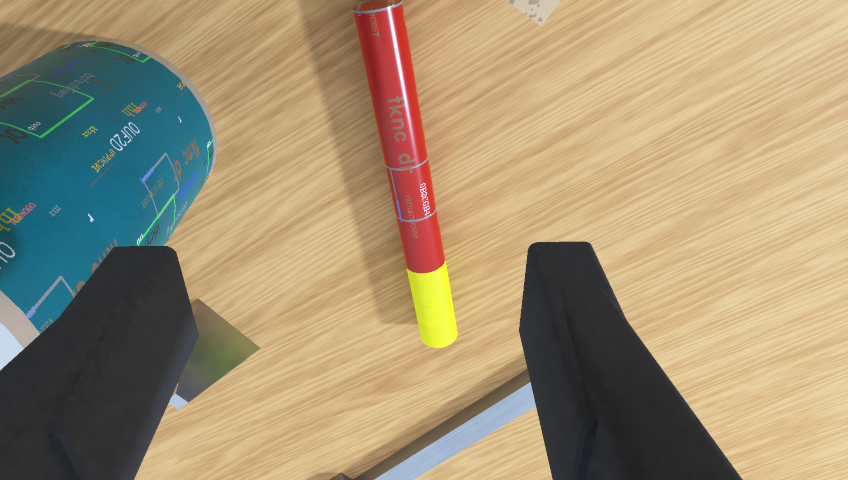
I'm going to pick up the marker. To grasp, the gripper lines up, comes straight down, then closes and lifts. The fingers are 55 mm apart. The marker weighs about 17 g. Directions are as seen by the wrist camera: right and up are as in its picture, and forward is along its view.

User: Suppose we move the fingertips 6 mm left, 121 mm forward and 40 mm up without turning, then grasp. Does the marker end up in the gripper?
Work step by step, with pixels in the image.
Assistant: Open fingertips: [302, 156] and [451, 155]
Their height above the table: 4 mm
Way in: clear.
The fingers overlap it by 12 mm from their tips.
Width at the pads: 19 mm
Once gripped, the pads press on it head-on.
Weight: about 17 g
Center of mass: [413, 198], 16 mm horizontally from the middle of where it's gripped
The pads can hold that.
Answer: Yes.
